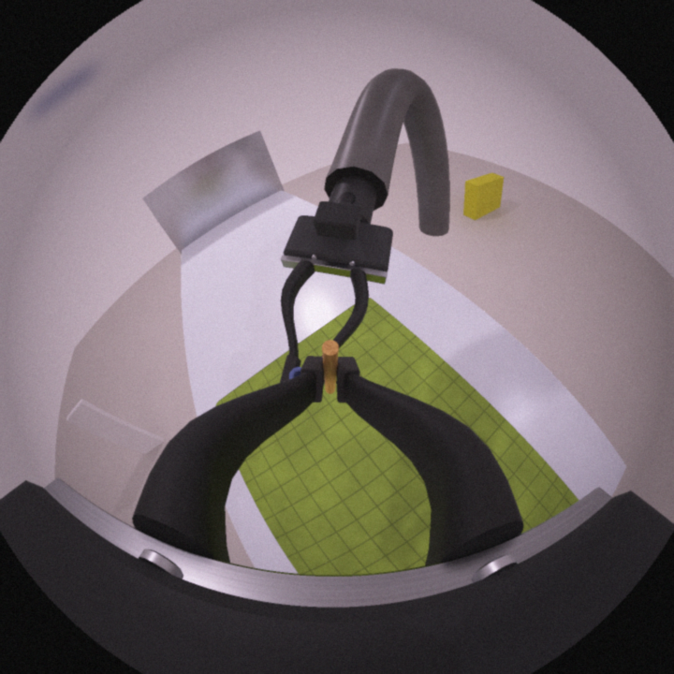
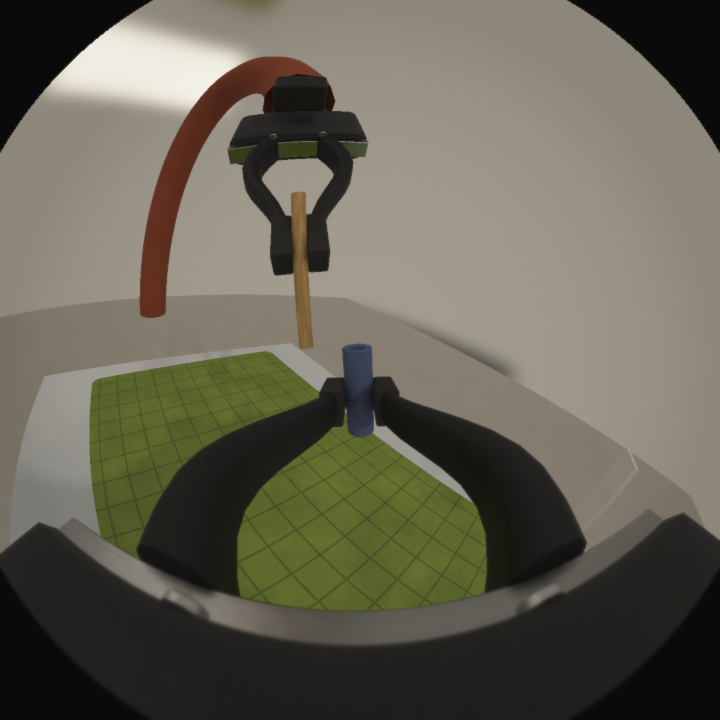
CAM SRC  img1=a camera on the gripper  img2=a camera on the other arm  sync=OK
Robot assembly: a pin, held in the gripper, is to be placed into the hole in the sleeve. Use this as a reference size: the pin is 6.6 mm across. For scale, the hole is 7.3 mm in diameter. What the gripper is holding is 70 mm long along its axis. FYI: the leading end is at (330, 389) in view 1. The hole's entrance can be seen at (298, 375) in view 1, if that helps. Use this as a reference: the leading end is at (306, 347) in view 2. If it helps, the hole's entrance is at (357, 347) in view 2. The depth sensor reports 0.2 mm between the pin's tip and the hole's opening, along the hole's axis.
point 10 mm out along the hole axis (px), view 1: (296, 371)
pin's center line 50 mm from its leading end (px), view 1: (330, 364)
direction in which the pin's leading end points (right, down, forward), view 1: [-0.03, 0.43, 0.90]
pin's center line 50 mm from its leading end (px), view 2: (299, 236)
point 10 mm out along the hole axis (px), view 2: (355, 324)
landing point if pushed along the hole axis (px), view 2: (306, 347)
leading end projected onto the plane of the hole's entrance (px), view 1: (330, 389)
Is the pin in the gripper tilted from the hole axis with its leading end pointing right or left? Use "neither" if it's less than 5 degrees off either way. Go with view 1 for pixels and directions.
neither
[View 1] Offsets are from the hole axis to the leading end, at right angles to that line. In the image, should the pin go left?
Yes
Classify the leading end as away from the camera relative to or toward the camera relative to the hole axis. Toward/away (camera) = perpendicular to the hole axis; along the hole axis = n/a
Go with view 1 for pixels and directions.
toward
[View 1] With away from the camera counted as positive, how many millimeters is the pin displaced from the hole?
-14 mm
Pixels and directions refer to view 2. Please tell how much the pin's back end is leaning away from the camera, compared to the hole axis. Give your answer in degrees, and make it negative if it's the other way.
0
